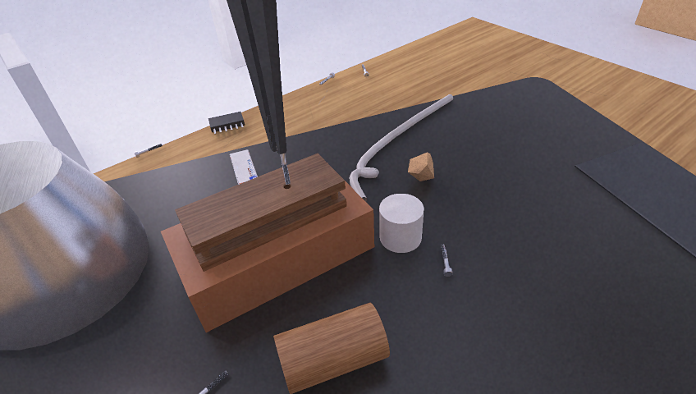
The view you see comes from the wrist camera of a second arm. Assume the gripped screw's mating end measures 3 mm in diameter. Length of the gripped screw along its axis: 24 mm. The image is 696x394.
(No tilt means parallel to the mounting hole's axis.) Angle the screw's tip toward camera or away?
away
